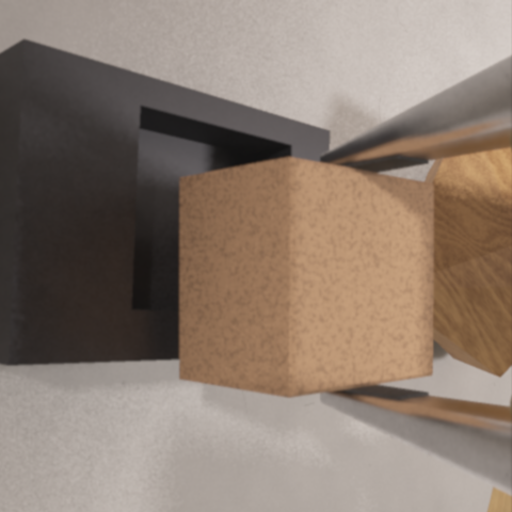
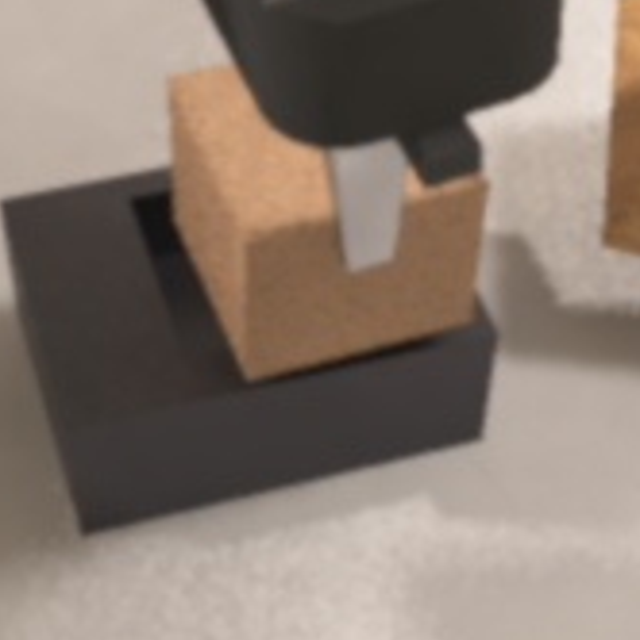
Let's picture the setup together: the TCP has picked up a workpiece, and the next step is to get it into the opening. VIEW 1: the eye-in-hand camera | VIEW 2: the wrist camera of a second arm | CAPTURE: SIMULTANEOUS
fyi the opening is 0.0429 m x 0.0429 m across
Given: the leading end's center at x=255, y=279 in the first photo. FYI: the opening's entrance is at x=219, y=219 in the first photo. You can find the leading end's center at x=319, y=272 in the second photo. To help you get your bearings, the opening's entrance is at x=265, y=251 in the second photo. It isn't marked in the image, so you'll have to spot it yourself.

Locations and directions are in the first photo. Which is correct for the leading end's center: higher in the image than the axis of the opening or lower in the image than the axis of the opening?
Lower
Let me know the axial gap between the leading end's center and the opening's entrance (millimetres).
6.0 mm
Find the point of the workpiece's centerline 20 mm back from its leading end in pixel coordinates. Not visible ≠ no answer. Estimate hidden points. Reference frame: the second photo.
x=322, y=192
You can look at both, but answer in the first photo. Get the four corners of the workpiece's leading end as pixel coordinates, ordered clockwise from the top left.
x=181, y=182, x=318, y=200, x=317, y=359, x=180, y=374
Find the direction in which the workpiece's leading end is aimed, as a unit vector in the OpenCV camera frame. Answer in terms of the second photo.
[-0.02, 0.62, 0.79]
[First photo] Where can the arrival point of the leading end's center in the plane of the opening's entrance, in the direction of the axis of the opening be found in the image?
x=239, y=279
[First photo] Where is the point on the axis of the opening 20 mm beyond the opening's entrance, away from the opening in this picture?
x=277, y=213
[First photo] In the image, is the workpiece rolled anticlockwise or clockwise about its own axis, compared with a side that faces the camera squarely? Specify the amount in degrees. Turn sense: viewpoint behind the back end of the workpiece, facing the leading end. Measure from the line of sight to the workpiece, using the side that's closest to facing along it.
Clockwise, 1°
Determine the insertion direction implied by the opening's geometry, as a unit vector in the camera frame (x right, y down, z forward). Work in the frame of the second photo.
[-0.02, 0.62, 0.79]
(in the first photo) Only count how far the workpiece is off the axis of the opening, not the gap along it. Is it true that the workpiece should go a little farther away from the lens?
No
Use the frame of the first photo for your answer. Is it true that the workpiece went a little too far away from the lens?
Yes
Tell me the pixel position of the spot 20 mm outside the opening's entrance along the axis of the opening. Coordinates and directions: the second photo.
x=264, y=173
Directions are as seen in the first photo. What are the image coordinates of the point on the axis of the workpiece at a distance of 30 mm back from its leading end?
x=351, y=278
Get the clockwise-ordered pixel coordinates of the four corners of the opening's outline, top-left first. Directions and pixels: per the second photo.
x=127, y=197, x=337, y=155, x=409, y=307, x=184, y=357
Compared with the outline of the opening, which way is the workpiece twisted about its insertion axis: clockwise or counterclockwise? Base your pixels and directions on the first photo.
It's twisted counterclockwise.
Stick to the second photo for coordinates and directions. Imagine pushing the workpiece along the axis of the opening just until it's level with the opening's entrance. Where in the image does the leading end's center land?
x=318, y=294
